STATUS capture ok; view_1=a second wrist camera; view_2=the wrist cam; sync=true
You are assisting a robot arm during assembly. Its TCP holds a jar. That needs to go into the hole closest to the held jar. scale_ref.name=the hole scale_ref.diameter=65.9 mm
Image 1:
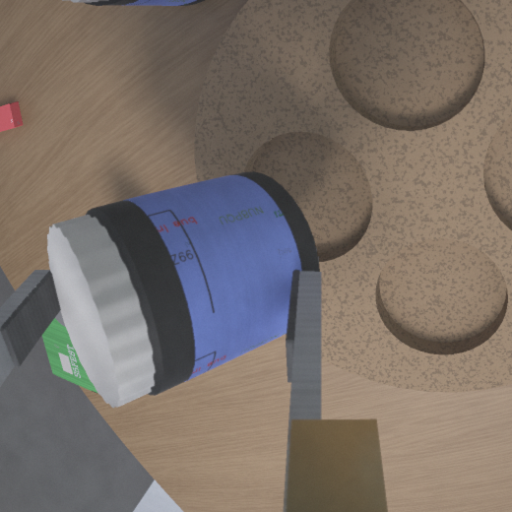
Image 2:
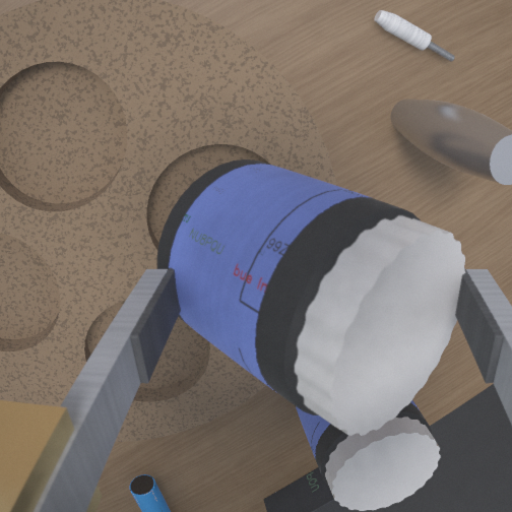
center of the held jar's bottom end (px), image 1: (266, 251)
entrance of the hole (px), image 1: (304, 199)
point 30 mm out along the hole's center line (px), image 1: (282, 222)
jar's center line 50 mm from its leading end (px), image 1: (152, 291)
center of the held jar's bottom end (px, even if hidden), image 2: (231, 245)
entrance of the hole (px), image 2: (218, 215)
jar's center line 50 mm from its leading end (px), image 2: (332, 298)
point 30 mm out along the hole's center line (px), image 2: (226, 240)
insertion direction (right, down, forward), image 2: [-0.27, -0.44, 0.85]
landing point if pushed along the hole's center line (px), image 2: (218, 203)
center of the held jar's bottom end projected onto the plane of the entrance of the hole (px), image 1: (303, 210)
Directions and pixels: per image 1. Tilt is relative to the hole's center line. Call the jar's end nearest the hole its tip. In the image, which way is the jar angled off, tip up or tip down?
Tip down
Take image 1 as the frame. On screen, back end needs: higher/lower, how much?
Lower, 3°
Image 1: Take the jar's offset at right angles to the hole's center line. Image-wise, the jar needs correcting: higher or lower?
Higher
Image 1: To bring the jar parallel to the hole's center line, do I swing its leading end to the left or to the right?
left
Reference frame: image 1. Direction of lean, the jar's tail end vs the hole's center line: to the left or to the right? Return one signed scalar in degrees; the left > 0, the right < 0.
30
